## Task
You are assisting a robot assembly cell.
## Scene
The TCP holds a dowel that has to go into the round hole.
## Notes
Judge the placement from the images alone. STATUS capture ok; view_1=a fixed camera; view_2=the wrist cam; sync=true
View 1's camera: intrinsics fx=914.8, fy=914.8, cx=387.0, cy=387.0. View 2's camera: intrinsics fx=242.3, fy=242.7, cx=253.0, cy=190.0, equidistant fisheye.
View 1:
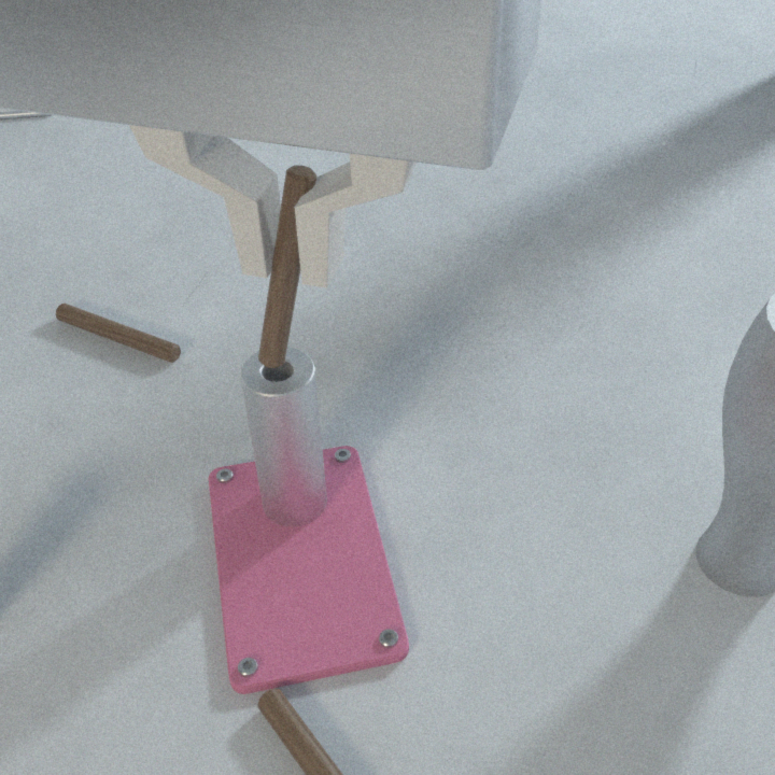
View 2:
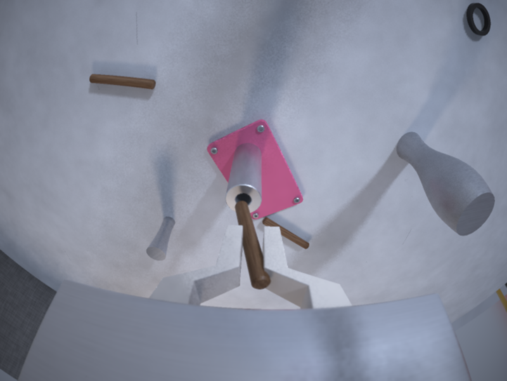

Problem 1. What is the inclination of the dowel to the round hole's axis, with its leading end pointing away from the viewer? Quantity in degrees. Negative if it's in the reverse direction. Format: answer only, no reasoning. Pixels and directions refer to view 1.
-2.4
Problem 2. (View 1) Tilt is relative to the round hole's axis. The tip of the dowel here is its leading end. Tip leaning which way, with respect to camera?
Toward the camera.
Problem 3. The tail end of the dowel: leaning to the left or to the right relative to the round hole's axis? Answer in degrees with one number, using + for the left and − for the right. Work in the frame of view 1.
-13.3
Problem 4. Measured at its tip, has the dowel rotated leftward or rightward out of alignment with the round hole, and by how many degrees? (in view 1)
Leftward, 13.3°
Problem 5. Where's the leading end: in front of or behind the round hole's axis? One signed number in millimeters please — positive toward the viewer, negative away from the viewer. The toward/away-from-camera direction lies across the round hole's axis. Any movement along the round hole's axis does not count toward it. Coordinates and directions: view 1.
0.7
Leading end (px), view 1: [271, 361]
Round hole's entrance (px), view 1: [277, 369]
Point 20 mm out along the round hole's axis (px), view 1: [270, 314]
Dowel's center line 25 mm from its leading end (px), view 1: [283, 286]
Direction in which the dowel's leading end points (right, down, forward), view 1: [-0.20, 0.76, 0.61]
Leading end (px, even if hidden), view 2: [241, 205]
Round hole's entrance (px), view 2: [243, 200]
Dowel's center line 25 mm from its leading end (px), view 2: [247, 232]
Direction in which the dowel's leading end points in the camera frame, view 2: [-0.17, -0.44, 0.88]
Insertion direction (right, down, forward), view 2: [0.02, -0.57, 0.82]
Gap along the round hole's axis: 3.9 mm
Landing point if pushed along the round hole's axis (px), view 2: [241, 201]
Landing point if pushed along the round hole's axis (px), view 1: [272, 372]
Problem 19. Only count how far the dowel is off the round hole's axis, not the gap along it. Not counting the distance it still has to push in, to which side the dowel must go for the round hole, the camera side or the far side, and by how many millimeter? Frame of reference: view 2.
To the camera side, 1.3 mm.
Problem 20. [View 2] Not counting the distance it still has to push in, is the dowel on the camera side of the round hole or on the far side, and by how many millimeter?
On the far side, 1.3 mm.
